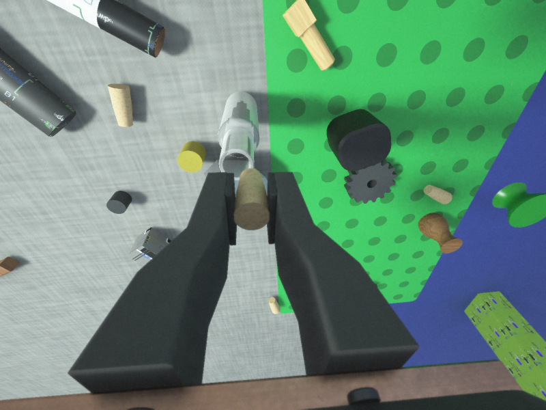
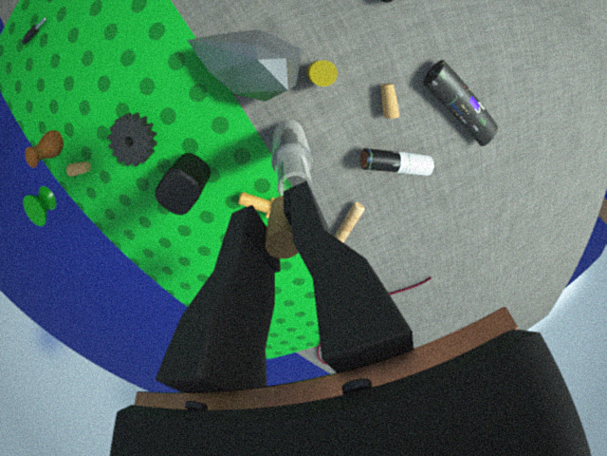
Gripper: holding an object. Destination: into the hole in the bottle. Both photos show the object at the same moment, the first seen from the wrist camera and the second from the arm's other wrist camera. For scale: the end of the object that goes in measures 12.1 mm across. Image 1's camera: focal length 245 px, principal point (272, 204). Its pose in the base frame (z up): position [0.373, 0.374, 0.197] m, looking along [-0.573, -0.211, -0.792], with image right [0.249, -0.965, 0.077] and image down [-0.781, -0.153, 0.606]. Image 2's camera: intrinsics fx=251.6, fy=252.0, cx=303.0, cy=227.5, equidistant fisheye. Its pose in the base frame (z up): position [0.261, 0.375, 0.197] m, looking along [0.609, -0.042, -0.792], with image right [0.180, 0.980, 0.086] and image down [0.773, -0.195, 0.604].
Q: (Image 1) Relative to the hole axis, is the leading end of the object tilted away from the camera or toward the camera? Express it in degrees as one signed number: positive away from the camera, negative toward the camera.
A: 0
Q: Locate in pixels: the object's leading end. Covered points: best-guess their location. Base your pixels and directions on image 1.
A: (250, 177)
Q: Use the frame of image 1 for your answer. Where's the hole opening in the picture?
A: (236, 165)
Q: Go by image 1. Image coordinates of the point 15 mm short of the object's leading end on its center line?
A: (251, 197)
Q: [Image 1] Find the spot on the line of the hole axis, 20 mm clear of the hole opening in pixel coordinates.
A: (234, 189)
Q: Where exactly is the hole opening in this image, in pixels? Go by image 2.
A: (295, 188)
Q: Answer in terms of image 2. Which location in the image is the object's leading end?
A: (282, 205)
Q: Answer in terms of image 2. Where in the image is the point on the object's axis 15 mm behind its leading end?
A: (282, 225)
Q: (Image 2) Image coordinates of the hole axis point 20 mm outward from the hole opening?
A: (298, 211)
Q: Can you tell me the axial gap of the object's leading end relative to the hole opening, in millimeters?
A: 10.8 mm
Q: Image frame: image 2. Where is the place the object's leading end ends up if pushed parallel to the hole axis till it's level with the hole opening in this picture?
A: (282, 193)
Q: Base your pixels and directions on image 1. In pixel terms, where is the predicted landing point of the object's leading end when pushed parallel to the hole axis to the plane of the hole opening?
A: (250, 166)
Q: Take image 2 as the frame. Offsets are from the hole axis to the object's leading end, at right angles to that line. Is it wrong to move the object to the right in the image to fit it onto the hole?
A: No
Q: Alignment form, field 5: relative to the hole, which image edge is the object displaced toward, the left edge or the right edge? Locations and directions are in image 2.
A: Left edge
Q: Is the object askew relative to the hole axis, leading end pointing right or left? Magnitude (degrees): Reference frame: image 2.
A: 0°
